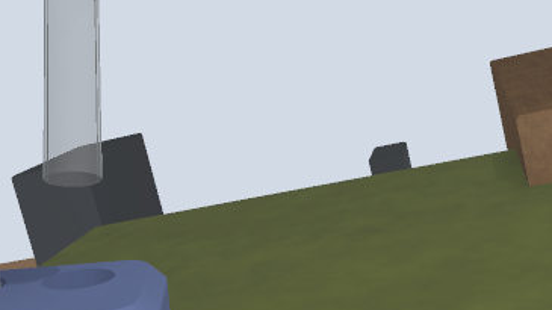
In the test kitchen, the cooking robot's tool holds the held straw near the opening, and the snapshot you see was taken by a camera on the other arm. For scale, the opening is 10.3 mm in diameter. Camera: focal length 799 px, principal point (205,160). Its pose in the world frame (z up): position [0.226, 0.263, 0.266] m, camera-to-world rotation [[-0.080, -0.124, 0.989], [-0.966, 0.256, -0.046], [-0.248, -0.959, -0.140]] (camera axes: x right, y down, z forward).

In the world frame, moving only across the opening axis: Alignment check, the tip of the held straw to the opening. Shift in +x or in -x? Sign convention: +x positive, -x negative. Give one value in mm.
-7.7
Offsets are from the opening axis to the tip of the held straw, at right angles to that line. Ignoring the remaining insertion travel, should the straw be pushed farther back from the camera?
No.
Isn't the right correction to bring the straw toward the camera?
Yes
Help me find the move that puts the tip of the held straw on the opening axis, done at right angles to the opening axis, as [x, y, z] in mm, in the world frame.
[-7.7, -0.1, 0.0]
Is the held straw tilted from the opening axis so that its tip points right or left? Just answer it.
Left
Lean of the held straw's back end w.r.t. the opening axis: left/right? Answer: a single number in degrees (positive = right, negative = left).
+6
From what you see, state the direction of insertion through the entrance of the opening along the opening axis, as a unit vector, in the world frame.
[0.00, 0.17, -0.99]
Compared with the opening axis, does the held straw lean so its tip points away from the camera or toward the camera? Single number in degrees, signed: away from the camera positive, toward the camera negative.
-23
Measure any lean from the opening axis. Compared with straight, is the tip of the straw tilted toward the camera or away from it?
The tip is tilted 23° toward the camera.
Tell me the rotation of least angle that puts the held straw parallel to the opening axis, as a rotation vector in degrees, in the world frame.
[-3, -23, -4]
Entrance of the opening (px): (78,278)
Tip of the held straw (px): (72,179)
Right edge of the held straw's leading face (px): (102,178)
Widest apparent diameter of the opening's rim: 74 px
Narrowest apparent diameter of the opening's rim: 19 px
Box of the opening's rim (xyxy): [41, 268, 115, 289]
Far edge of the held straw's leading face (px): (72,186)
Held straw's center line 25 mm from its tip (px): (71,26)
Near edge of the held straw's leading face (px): (73,171)
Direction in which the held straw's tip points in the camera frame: [0.05, 0.96, -0.28]
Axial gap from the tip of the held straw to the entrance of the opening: 13.0 mm
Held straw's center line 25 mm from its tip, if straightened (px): (54,8)
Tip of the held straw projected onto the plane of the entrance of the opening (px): (82,264)
